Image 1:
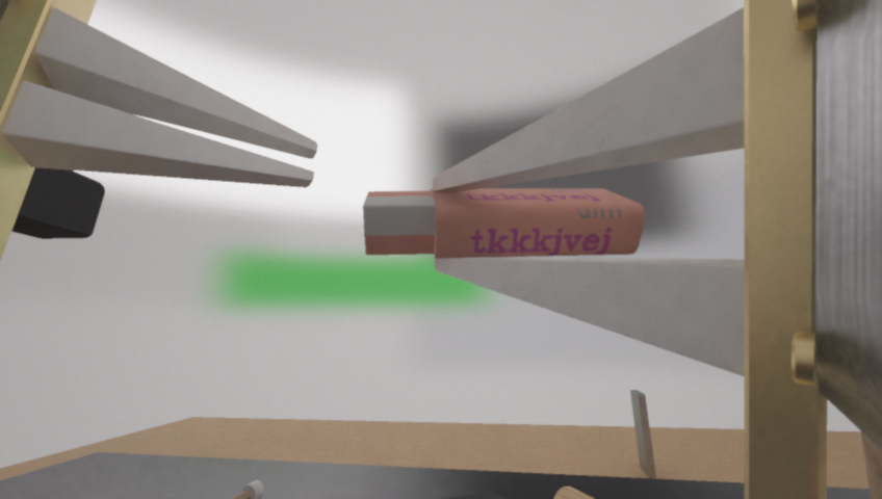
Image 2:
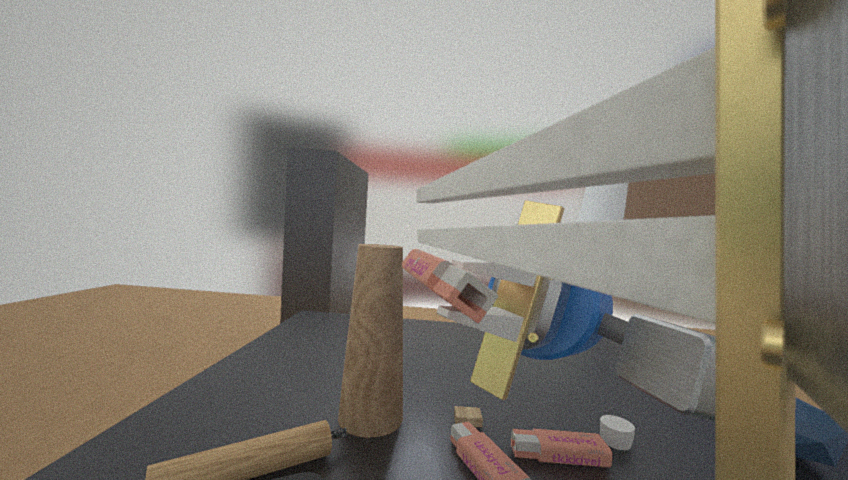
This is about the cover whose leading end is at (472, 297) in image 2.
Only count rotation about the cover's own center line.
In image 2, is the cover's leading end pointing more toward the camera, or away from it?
Toward
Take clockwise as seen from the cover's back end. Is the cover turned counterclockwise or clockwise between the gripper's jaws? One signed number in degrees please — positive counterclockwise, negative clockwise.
21
